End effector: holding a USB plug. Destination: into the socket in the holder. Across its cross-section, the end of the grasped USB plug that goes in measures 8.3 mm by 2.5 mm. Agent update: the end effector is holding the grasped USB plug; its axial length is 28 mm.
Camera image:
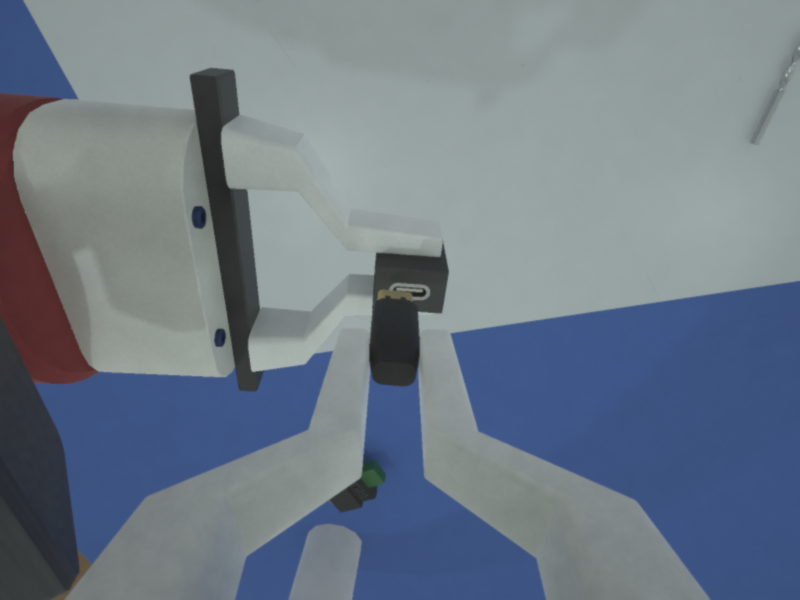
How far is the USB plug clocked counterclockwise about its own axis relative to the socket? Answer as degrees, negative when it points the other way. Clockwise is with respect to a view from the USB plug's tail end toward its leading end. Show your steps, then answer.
Across its leading end, its midline runs from x=378, y=292 to x=411, y=296
Matched to the socket, that would run from x=378, y=293 to x=411, y=295
So it's rolled about 2° clockwise
Answer: -2
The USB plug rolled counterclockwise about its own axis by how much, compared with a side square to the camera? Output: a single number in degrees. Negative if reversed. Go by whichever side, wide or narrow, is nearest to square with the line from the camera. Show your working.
Across its leading end, its midline runs from x=378, y=292 to x=411, y=296
Square to the camera, that would run from x=378, y=294 to x=412, y=294
So it's rolled about 6° clockwise
Answer: -6
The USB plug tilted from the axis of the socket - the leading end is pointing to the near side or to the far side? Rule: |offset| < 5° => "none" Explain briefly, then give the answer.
If it were straight, the USB plug would be seen about 32° from end-on
It's seen about 32° from end-on
Its tail end leans 32 - 32 = 0°
Answer: none
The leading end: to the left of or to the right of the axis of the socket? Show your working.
Leading end at x=395, y=294, socket at x=409, y=291
Gap along the axis ≈ 4.7 mm
Pushed straight in, it lands at x=395, y=284
Its miss has a component of 14.2 px left
Scale that way ≈ 3.96 px/mm
Offset = 14.2 / 3.96 = 3.6 mm
Answer: Left
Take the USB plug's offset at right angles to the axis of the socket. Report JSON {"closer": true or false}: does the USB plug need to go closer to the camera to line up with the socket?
{"closer": false}
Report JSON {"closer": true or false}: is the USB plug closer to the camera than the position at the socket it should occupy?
{"closer": true}
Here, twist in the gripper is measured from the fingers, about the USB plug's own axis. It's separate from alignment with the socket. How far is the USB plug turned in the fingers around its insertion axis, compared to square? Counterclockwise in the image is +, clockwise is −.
-6°
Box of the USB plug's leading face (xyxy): [378, 289, 412, 299]
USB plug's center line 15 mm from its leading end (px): x=394, y=332
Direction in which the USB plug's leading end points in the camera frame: [0.00, -0.55, 0.84]
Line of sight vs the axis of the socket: 32°
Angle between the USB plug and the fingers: 0°
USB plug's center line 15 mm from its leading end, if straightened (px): x=394, y=332
